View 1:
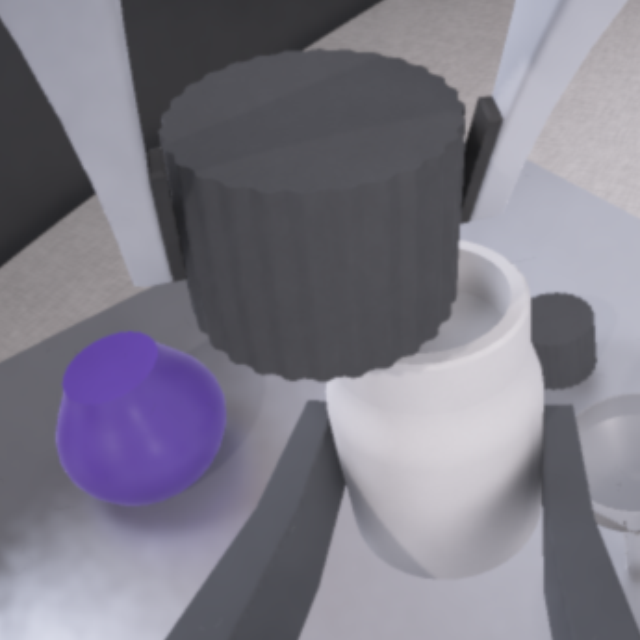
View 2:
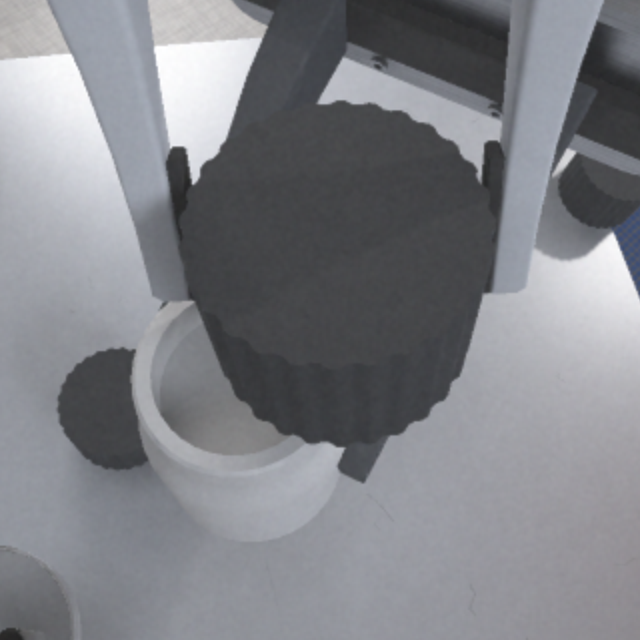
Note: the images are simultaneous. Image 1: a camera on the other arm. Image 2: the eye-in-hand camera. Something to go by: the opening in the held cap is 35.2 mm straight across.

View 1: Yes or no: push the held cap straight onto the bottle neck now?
No. Swing the held cap's tail end 4.6 degrees to the left and 2.8 degrees away from the viewer, pivoting on its leading end. Move the held cap 15.2 mm to the right and 7.3 mm away from the viewer. Then guide it straight on.
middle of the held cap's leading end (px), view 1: (323, 284)
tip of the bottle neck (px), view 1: (424, 295)
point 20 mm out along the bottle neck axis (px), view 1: (415, 187)
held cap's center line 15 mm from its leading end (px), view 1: (317, 198)
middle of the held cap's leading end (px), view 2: (343, 322)
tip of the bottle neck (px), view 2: (239, 368)
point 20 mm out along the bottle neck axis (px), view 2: (228, 320)
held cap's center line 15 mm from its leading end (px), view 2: (340, 274)
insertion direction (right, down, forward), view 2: [-0.09, 0.47, 0.88]
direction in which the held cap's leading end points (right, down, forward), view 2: [-0.02, 0.52, 0.85]
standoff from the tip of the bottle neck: 10.1 mm
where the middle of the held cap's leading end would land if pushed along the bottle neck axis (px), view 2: (340, 345)
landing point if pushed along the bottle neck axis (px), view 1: (333, 337)
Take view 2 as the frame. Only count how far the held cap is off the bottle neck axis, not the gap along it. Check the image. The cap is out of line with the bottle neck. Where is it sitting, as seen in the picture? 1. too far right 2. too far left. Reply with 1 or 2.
1
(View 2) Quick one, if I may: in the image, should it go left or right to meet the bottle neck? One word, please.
left
